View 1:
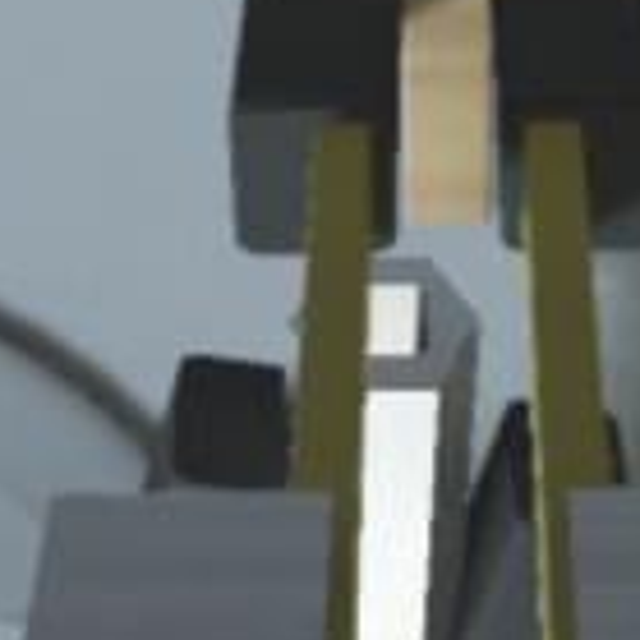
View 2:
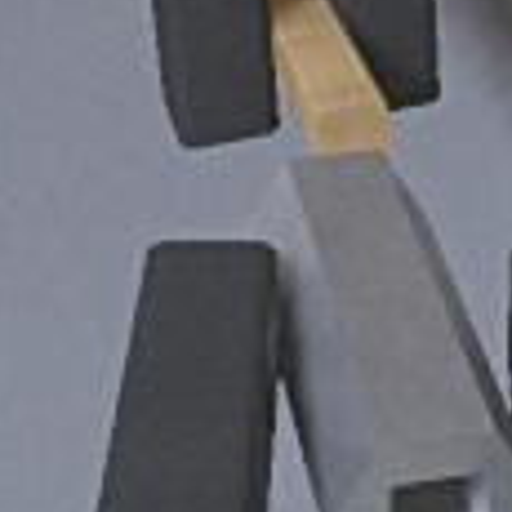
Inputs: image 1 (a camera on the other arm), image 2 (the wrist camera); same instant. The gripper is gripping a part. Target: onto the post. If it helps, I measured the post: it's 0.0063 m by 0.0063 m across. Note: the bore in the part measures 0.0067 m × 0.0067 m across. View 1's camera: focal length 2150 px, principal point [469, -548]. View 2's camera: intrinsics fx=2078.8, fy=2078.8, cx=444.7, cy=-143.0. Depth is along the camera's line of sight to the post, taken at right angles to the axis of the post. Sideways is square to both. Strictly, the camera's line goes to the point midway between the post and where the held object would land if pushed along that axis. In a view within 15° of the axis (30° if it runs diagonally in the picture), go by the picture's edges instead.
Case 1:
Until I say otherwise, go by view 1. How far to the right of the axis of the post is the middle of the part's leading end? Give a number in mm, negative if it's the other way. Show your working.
Leading end at [383, 319], post at [448, 191]
Gap along the axis ≈ 12.9 mm
Pushed straight on, it lands at [381, 194]
Its miss has a component of 67.1 px to the left
Scale that way ≈ 13.11 px/mm
Offset = 67.1 / 13.11 = 5.1 mm
So: -5.1
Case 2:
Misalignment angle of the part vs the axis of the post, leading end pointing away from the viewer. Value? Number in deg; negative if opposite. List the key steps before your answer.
Leading end at [383, 319]
30 mm back along its center line: [371, 579]
If it were straight, that would be at [390, 581]
The difference has a component of 2.5 px away from the viewer
At about 10.56 px/mm, that's 2.5 / 10.56 = 0.2 mm
Its rear end leans asin(0.2 / 30) = 0° that way
So: 0
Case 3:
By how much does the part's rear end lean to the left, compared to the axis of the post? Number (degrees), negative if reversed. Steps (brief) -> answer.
Leading end at [383, 319]
30 mm back along its center line: [371, 579]
If it were straight, that would be at [390, 581]
The difference has a component of 18.6 px to the left
At about 11.83 px/mm, that's 18.6 / 11.83 = 1.6 mm
Its rear end leans asin(1.6 / 30) = 3° that way, so its leading end points to the right
So: +3
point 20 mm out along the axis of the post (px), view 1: [449, 381]
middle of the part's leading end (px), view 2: [333, 222]
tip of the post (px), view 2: [354, 138]
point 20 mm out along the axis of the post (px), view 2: [415, 257]
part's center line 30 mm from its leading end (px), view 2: [413, 449]
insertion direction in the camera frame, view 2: [-0.29, -0.36, 0.89]
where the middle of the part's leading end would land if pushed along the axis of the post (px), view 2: [298, 147]
